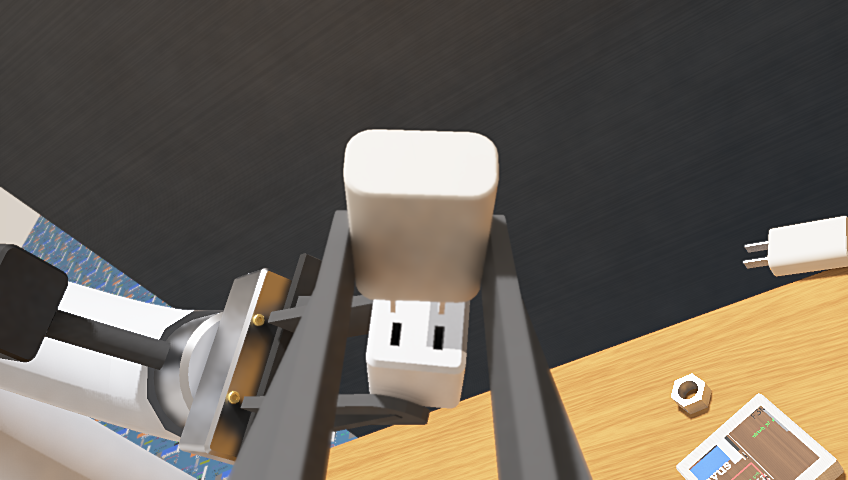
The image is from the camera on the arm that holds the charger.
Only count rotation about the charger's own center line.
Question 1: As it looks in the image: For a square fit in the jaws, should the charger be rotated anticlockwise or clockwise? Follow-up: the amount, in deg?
0.0°
